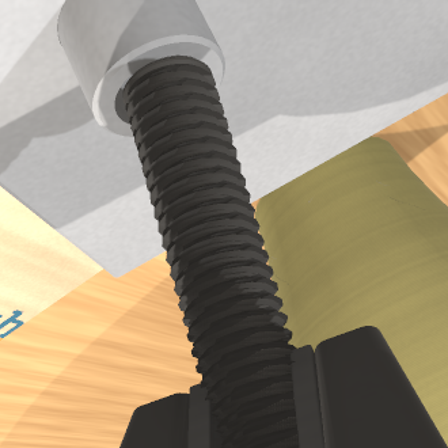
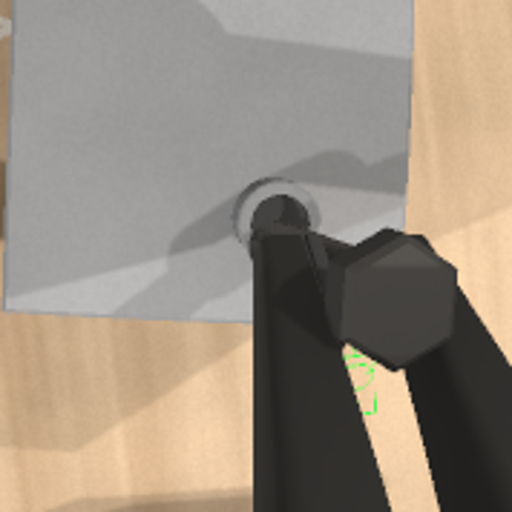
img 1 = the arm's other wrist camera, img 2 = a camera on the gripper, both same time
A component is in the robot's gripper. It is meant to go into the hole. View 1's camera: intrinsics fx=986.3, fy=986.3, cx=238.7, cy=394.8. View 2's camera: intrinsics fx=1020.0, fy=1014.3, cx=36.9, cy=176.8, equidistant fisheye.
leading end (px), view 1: (167, 84)
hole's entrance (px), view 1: (161, 92)
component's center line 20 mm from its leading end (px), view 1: (229, 301)
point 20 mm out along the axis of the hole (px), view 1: (254, 282)
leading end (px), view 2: (273, 246)
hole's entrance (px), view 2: (280, 224)
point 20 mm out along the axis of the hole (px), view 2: (301, 242)
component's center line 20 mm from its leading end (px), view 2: (318, 267)
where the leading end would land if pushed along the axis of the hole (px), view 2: (272, 245)
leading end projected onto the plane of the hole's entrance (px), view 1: (159, 67)

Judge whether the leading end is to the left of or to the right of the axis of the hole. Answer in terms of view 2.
left

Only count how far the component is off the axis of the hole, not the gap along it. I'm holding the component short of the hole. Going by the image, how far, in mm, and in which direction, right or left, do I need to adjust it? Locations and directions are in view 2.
1.1 mm, right

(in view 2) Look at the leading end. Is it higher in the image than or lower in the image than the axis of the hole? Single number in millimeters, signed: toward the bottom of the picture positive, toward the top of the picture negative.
3.0

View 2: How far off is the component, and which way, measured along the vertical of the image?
3.0 mm toward the bottom

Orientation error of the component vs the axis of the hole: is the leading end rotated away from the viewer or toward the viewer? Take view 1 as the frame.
toward
